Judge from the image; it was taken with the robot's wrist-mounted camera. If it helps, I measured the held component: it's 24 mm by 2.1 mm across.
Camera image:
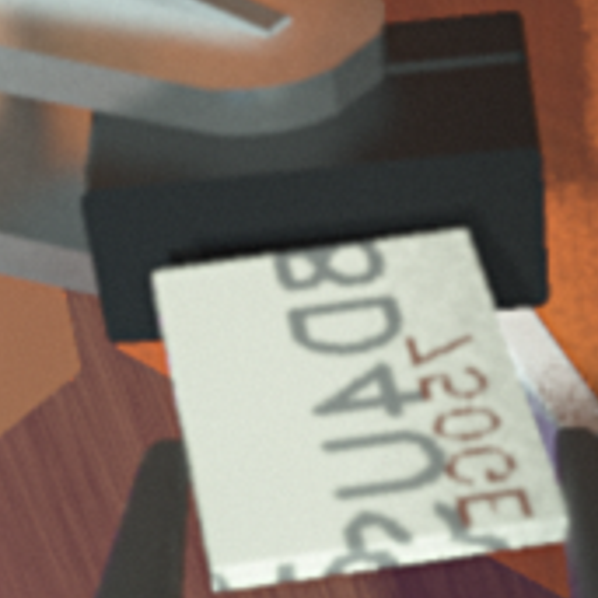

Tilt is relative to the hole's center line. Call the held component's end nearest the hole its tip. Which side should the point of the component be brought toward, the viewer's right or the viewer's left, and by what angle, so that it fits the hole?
The viewer's right, 10°
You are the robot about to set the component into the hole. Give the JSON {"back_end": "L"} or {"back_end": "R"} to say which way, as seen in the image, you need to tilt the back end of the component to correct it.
{"back_end": "L"}
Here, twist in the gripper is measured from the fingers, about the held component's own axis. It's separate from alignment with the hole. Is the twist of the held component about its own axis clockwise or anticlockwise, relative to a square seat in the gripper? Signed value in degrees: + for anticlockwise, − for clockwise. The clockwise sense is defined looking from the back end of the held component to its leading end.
0
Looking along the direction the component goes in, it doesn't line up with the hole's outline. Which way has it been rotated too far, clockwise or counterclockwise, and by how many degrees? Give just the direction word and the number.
clockwise 4
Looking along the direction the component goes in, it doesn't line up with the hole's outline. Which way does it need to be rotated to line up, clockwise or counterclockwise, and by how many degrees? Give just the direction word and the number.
counterclockwise 4
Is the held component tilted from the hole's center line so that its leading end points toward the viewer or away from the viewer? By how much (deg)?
4° toward
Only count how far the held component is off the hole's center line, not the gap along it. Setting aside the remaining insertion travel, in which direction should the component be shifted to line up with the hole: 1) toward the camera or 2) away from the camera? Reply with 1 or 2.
2
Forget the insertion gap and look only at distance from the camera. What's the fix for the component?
Move it away from the camera.
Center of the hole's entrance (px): x=317, y=250
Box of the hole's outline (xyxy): [168, 222, 467, 276]
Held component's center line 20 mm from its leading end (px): x=358, y=435
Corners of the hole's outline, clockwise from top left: x=168, y=250, x=465, y=222, x=467, y=249, x=172, y=276
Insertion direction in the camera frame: [0.04, -0.64, 0.77]
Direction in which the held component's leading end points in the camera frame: [-0.14, -0.68, 0.72]
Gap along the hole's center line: 13.3 mm
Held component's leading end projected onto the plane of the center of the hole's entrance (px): x=309, y=167
